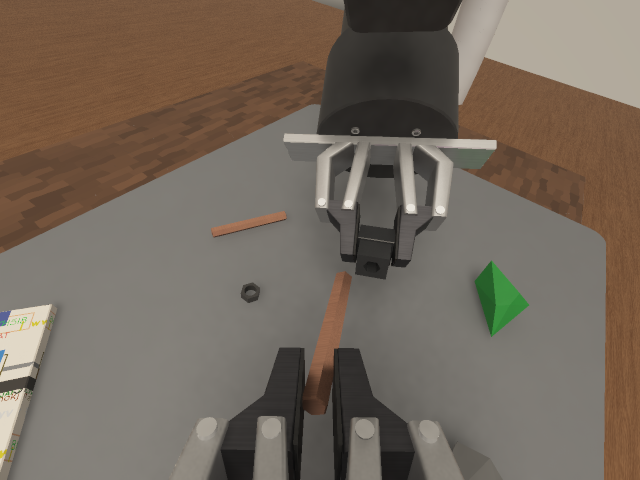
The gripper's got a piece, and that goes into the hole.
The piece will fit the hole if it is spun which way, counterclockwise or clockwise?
clockwise
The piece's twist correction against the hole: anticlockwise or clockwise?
The twist correction is clockwise.
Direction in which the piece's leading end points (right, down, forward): [0.19, -0.45, 0.87]
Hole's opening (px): (371, 267)
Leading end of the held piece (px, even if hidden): (343, 278)
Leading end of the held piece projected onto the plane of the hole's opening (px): (348, 256)
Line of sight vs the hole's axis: 46°
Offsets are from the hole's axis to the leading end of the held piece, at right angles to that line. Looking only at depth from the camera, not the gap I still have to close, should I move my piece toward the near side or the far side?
Toward the far side.
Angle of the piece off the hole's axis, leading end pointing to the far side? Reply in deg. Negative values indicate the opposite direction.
15
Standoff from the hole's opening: 15.3 mm
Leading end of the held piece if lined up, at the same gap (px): (368, 289)
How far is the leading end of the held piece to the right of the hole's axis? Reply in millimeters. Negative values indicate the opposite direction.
-13.2
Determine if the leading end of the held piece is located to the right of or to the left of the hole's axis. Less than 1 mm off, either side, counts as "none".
Left
